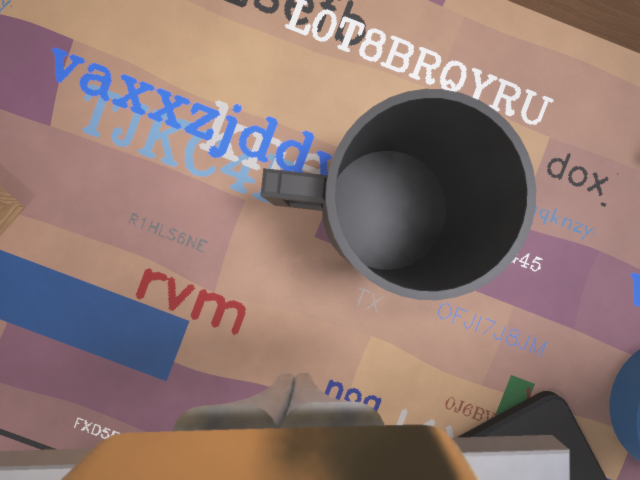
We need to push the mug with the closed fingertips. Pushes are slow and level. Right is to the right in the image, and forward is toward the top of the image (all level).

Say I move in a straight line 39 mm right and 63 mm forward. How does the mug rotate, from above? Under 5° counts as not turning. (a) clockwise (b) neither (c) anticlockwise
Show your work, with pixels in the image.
The push goes from [295, 381] to [392, 226].
In the image, it goes mostly up.
The center of mass is at [388, 205]. Projected to the push's height, it's at [412, 195].
The push's line passes through the center of mass.
Pushing up, through the center of mass, slides it with almost no turn.
Answer: b

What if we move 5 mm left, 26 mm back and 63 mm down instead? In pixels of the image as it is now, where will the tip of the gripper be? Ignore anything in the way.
[294, 374]

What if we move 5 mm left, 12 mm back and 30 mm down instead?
[289, 376]

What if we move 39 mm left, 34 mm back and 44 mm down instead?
[230, 405]

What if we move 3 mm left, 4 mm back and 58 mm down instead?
[297, 341]

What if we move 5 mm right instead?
[307, 381]

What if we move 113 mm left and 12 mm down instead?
[40, 370]

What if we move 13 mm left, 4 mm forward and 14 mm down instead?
[268, 357]

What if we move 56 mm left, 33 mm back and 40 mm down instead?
[196, 406]
